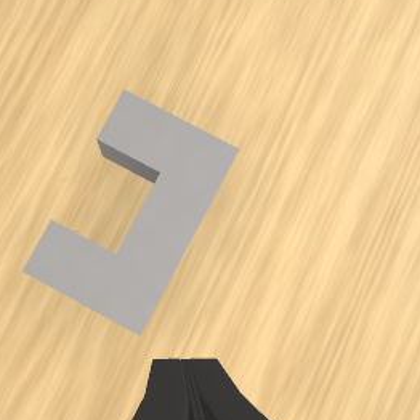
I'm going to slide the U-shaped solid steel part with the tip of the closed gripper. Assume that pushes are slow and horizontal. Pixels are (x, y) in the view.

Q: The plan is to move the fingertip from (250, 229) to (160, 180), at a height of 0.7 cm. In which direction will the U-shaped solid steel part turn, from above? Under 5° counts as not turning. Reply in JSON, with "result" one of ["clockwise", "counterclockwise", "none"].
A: {"result": "counterclockwise"}
